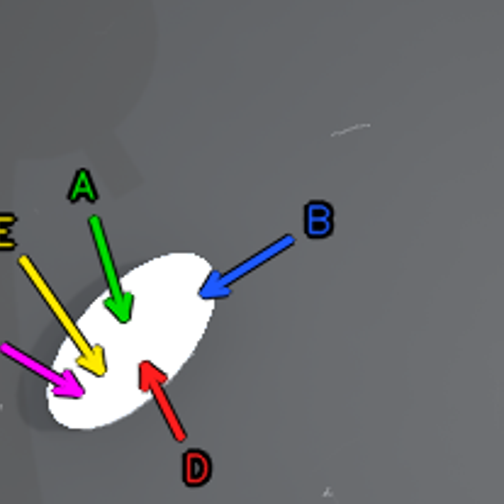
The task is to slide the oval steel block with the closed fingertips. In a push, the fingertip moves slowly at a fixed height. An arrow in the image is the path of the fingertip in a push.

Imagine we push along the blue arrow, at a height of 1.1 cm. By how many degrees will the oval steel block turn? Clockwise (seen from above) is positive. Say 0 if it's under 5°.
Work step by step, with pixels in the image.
The push goes from (289, 239) to (204, 293).
In the image, it goes mostly left.
The center of mass is at (132, 342).
The push's line passes through the center of mass.
Pushing left, through the center of mass, slides it with almost no turn.
Answer: 0
